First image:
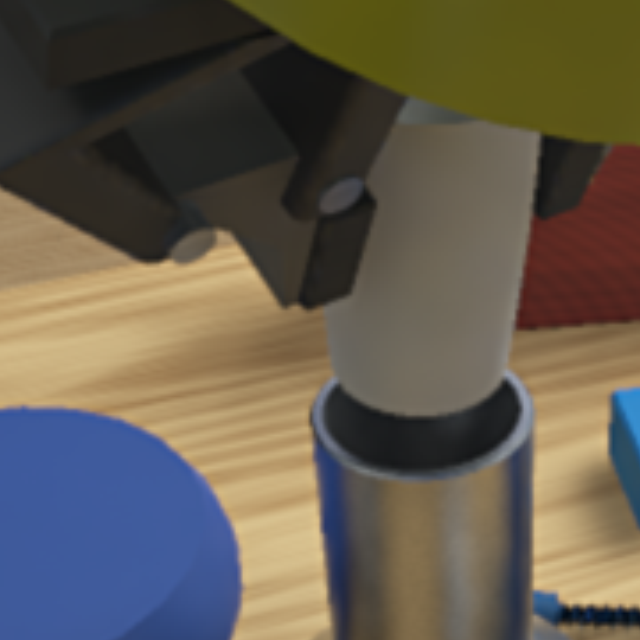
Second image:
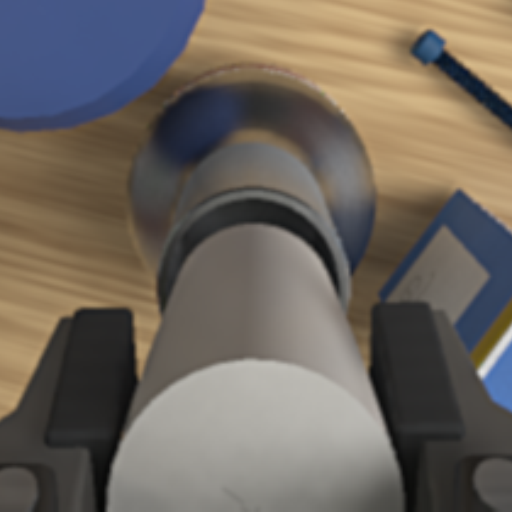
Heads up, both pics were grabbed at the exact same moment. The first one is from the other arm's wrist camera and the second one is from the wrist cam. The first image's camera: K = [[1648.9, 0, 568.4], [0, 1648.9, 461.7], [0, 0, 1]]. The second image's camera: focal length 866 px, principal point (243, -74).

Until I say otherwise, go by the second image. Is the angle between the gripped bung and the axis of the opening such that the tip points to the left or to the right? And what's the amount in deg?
0°
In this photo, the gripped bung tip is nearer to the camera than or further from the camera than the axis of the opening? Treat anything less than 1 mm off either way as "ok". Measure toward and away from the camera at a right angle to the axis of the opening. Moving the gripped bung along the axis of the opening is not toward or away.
ok
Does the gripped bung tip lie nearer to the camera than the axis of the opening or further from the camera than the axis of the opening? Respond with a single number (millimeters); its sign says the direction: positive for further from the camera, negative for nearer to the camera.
-0.1
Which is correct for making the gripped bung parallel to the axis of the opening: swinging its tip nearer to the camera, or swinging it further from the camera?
Further
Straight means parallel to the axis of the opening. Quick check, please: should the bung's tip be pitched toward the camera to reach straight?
No
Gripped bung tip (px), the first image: (419, 357)
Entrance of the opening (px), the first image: (422, 408)
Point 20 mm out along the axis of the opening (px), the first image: (415, 265)
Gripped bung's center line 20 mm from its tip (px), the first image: (421, 215)
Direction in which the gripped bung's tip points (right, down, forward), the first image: [-0.07, 0.73, 0.68]
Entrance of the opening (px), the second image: (253, 286)
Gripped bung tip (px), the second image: (253, 303)
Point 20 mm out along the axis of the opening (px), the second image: (254, 342)
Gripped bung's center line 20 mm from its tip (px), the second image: (254, 386)
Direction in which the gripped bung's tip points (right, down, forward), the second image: [0.01, -0.01, 1.00]
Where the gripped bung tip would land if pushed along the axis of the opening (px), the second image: (253, 285)
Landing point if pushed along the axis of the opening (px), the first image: (421, 408)
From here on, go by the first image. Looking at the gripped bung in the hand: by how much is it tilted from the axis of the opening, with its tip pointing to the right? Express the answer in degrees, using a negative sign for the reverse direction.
-3
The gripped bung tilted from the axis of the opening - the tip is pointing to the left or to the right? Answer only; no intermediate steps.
Left
